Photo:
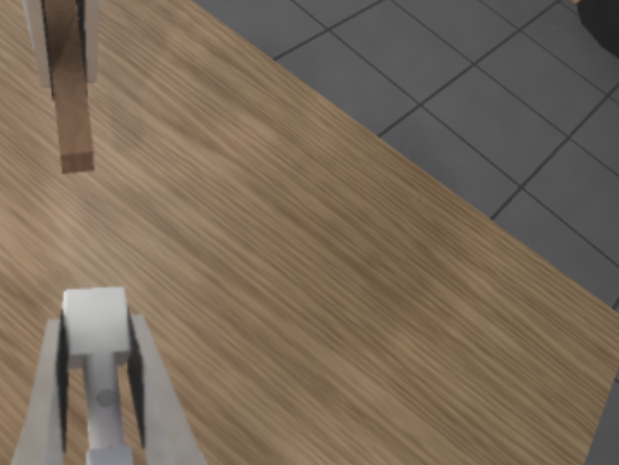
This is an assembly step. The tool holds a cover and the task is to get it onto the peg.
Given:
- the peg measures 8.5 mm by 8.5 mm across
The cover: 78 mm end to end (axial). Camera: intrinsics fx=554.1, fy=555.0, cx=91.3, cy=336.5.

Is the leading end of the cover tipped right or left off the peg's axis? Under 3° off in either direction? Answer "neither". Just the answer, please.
neither

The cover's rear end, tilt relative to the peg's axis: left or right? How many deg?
Left, 1°

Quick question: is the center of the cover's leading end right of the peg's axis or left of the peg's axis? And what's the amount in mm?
Left, 0.1 mm
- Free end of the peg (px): (77, 163)
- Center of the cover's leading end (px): (92, 298)
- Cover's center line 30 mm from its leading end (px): (104, 425)
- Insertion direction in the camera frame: [-0.10, -0.95, 0.28]
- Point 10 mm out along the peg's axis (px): (81, 197)
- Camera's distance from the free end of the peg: 14.8 cm
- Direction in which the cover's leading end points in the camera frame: [-0.09, -0.96, 0.28]
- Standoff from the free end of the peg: 37.1 mm
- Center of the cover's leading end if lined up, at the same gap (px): (92, 299)
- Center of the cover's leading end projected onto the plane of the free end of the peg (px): (77, 162)
